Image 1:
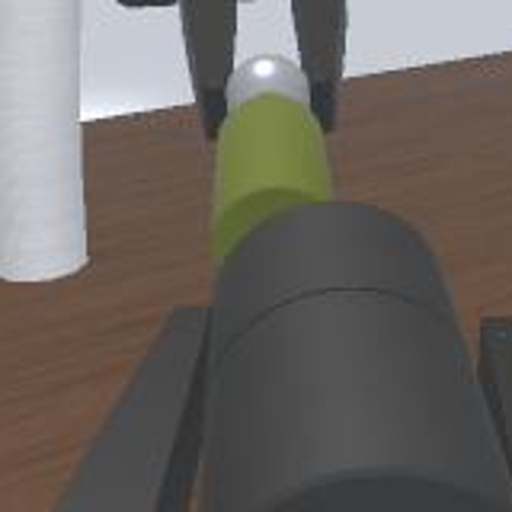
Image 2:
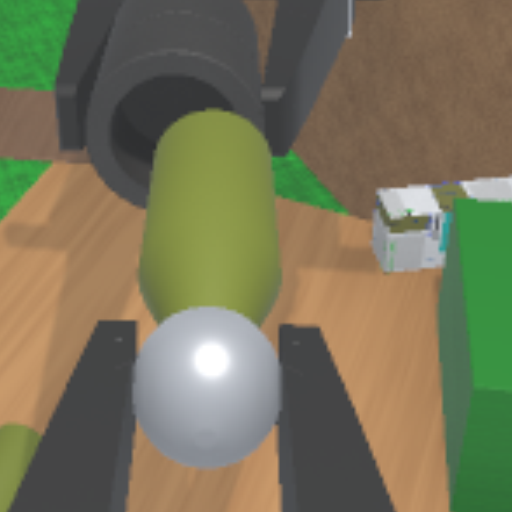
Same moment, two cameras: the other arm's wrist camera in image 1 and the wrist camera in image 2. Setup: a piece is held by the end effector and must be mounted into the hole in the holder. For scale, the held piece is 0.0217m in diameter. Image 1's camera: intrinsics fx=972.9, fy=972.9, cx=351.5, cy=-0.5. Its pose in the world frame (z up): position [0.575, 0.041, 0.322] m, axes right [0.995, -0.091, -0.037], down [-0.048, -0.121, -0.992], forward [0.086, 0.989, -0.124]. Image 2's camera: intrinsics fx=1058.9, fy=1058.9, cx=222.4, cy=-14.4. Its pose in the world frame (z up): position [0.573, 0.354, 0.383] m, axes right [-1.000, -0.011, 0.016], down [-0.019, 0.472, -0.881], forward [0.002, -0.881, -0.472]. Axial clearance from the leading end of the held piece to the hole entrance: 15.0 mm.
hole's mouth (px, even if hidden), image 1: [329, 303]
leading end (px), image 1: [275, 243]
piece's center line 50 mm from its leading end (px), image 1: [269, 118]
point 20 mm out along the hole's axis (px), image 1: [320, 233]
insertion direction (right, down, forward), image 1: [0.10, 0.30, -0.95]
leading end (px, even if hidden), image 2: [212, 162]
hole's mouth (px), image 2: [174, 135]
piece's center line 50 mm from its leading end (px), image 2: [208, 328]
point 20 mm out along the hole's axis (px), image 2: [169, 183]
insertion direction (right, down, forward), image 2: [0.00, -0.30, 0.95]
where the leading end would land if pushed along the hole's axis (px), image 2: [213, 128]
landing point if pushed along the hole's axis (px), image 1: [278, 297]

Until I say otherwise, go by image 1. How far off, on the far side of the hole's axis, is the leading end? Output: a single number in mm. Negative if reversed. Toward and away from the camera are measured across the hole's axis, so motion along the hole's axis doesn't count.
-2.1

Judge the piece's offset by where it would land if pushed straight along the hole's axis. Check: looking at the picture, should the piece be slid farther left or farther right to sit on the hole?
Farther right

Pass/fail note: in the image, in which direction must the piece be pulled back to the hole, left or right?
Right
